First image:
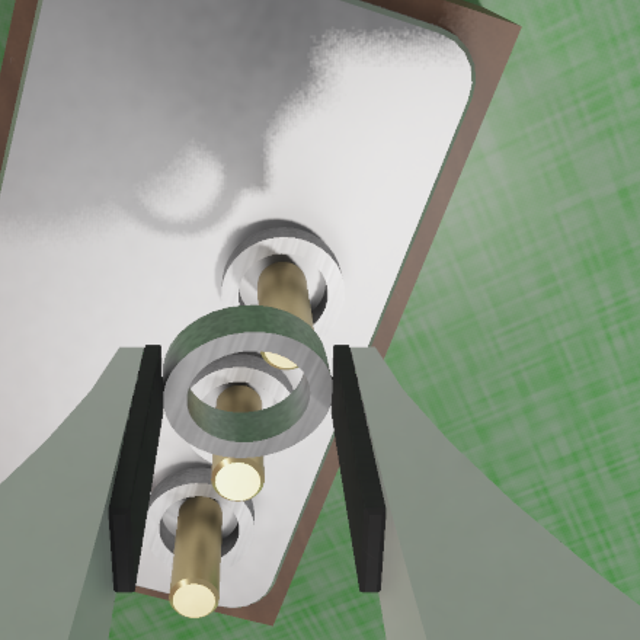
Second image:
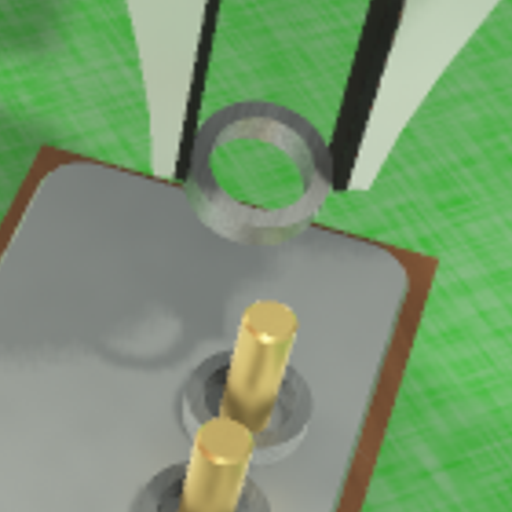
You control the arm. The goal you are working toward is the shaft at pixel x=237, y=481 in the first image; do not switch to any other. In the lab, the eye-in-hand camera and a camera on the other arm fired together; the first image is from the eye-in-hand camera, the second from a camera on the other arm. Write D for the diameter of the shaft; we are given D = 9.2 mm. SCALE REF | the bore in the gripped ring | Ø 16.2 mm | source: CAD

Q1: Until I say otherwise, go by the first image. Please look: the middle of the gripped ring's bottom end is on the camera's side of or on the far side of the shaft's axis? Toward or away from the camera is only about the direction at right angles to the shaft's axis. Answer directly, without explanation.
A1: camera's side

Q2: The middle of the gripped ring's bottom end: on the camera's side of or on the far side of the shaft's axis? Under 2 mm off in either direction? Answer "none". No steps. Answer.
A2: camera's side

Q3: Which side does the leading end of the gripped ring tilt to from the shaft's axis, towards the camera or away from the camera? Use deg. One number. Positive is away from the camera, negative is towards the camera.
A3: -14

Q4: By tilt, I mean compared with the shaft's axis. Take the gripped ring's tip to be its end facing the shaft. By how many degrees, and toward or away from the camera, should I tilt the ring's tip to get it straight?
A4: 14 degrees, away from the camera.

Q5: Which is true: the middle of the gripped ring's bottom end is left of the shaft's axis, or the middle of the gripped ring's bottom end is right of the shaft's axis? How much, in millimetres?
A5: right, 0.9 mm
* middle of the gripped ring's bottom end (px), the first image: (245, 368)
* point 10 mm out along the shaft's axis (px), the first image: (237, 517)
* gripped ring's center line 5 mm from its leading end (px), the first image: (248, 394)
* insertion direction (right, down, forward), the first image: [0.00, -0.40, 0.92]
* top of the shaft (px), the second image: (225, 438)
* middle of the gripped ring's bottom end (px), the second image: (252, 183)
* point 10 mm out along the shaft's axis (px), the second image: (235, 399)
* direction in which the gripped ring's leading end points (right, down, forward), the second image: [-0.09, 0.31, 0.95]
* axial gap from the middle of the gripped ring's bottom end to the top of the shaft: 22.5 mm
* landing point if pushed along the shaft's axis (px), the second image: (229, 281)
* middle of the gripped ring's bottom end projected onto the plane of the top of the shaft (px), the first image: (245, 303)

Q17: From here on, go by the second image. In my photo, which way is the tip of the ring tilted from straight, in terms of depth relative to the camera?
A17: Away from the camera
